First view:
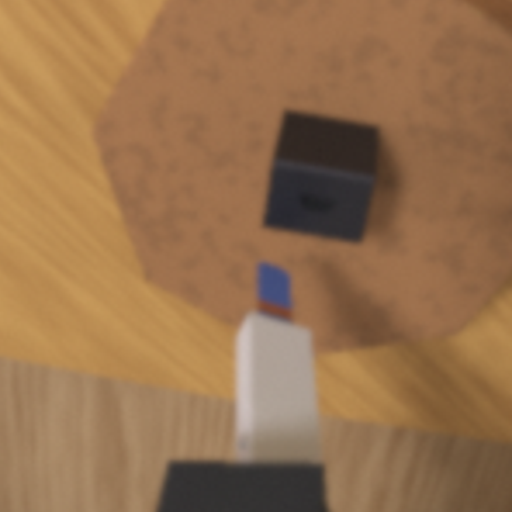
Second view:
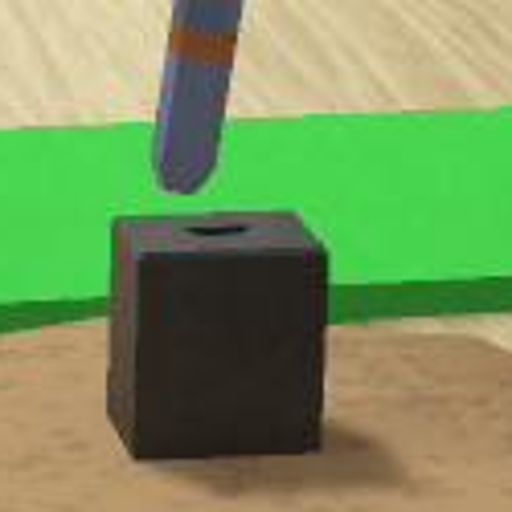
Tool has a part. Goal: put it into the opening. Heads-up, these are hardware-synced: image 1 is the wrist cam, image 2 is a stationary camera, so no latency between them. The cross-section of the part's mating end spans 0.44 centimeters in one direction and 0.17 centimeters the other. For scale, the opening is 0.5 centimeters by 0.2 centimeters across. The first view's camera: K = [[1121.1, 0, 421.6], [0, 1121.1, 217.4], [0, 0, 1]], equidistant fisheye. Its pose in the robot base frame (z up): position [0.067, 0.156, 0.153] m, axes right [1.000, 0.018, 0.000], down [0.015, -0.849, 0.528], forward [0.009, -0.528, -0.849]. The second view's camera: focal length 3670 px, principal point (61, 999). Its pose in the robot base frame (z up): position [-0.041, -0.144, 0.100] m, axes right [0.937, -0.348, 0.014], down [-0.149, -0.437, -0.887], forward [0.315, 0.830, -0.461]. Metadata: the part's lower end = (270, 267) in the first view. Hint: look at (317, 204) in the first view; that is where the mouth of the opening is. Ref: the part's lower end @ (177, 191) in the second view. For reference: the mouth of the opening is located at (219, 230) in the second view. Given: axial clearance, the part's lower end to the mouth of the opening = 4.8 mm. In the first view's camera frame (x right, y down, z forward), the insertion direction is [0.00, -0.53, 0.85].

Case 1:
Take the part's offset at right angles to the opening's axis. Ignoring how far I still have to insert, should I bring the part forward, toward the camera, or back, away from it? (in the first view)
I should bring it forward.

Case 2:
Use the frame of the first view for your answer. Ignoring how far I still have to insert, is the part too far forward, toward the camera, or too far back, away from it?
It's too far back.

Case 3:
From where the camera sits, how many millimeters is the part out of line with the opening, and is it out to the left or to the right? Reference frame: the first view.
4.5 mm, to the left

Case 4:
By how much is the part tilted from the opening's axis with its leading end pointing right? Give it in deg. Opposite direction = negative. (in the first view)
-8

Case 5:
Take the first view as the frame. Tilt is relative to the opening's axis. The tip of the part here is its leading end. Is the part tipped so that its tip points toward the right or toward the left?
Its tip points toward the left.

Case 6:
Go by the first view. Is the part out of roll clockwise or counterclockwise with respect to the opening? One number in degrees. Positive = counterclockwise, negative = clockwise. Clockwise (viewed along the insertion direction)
-15

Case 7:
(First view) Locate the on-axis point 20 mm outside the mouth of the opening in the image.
(303, 297)

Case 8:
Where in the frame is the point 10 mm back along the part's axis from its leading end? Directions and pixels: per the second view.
(202, 40)

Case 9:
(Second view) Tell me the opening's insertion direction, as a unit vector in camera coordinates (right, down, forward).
[-0.01, 0.89, 0.46]

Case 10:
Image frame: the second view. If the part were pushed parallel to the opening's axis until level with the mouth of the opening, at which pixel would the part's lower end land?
(175, 263)

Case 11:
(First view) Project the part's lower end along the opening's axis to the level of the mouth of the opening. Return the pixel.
(274, 246)

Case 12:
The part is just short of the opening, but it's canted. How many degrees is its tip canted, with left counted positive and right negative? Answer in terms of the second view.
+8°

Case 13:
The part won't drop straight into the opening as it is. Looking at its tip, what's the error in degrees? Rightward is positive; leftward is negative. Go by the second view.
-8°
